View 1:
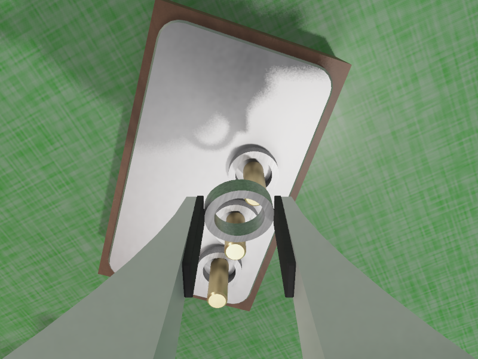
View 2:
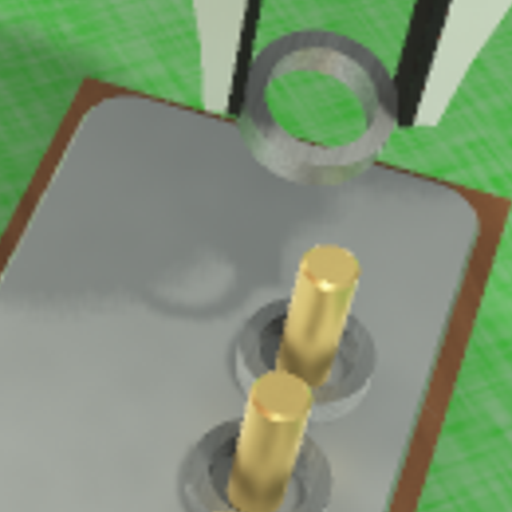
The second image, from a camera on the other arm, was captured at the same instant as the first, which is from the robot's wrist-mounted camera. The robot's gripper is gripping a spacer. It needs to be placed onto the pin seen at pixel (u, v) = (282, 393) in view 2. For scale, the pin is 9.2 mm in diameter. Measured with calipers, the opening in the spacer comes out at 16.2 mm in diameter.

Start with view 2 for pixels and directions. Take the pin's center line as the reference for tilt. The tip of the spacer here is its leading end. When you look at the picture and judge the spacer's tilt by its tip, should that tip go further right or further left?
The tip should go further right.
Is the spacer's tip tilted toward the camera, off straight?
No.
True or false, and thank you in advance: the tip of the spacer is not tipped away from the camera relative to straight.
False
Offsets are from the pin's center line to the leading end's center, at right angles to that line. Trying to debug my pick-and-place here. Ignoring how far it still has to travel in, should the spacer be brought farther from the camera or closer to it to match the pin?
Closer
